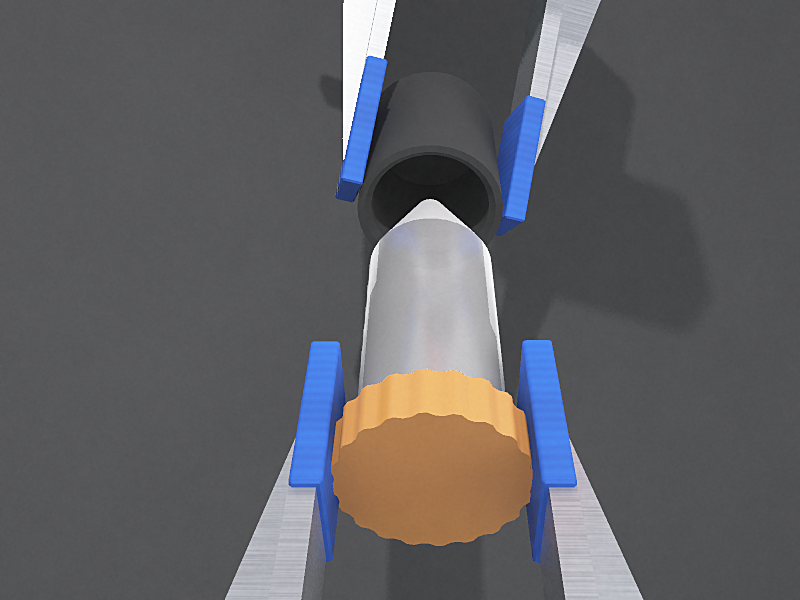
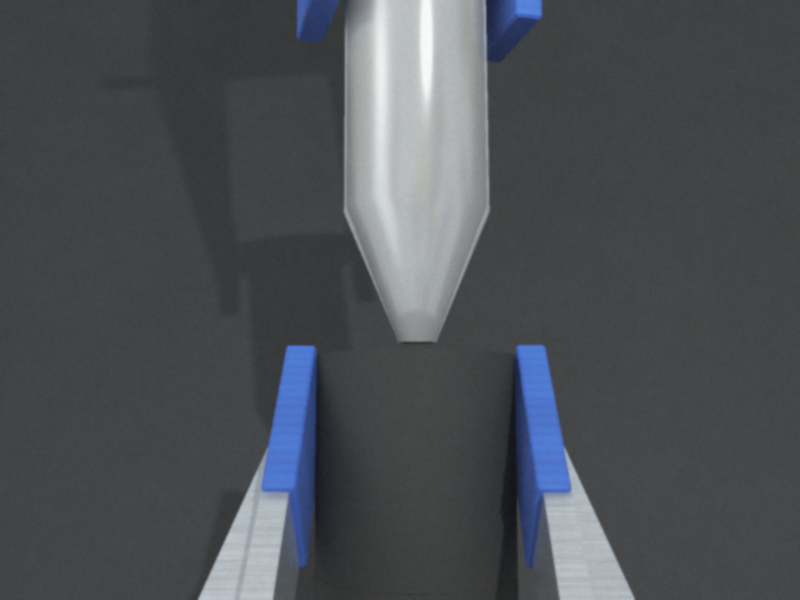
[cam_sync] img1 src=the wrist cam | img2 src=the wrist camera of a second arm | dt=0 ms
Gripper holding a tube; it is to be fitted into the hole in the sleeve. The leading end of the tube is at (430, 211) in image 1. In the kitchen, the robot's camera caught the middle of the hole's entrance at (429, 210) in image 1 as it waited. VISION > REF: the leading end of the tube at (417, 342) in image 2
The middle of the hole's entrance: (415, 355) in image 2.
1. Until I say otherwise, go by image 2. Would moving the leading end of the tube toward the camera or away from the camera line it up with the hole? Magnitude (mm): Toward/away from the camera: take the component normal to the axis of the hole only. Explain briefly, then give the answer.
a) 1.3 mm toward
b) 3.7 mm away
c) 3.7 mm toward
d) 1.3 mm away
Image 2: tip at (417, 342), hole at (415, 355)
Image 1: tip at (430, 211), hole at (429, 210)
Let g be the gap along the axis, d the offset away from image 2's camera, and s the offset to the right in image 2
s ≈ 0.4 mm
In image 2 it looks 2.5 mm out along the axis: 1.0 g - 0.06 d = 2.5
In image 1 it looks 0.1 mm out along the axis: 0.53 g + 0.82 d - 0.23 s = 0.1
Solving: g = 2.4 mm, d = -1.3 mm
So: d
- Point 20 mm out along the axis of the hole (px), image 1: (430, 254)
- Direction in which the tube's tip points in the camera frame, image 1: [0.02, -0.62, 0.78]
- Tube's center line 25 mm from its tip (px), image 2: (416, 217)
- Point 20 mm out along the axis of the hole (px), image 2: (415, 255)
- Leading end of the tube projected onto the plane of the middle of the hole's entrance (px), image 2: (417, 355)
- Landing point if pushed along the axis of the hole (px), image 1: (430, 206)
